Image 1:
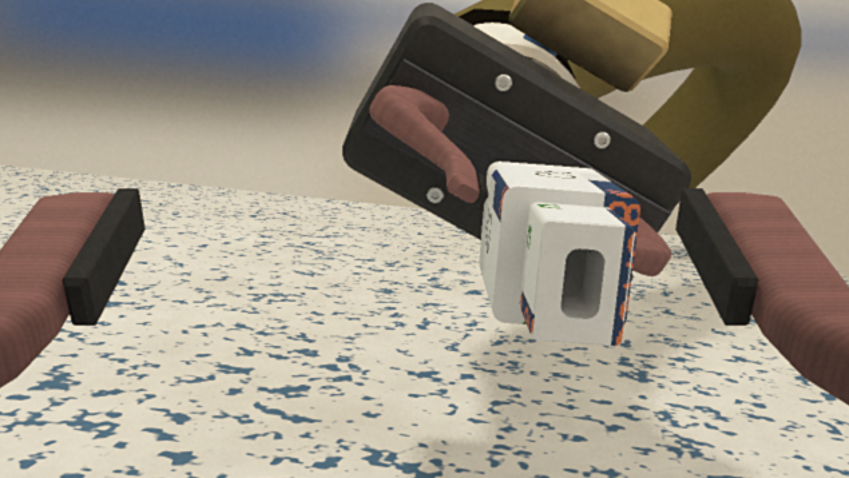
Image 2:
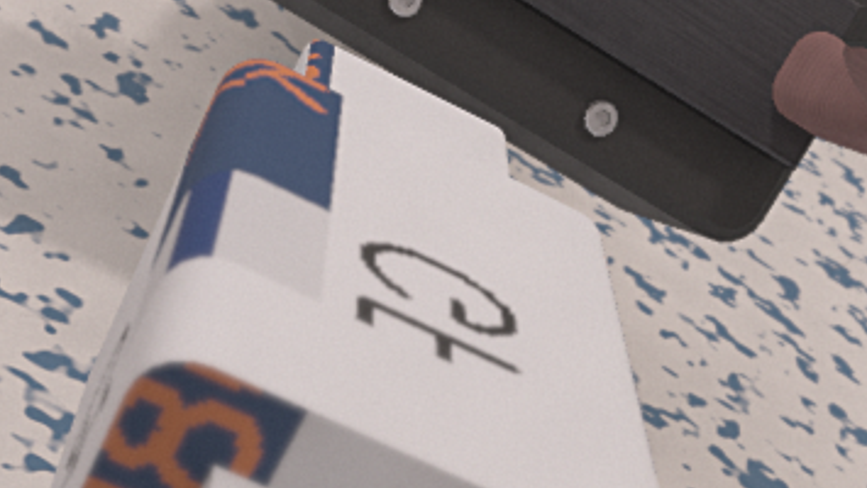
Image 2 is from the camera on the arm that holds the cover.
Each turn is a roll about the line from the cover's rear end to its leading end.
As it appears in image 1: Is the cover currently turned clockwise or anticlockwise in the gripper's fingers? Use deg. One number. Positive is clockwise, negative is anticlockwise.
-25
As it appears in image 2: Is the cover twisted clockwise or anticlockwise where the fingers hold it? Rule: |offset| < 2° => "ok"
Clockwise
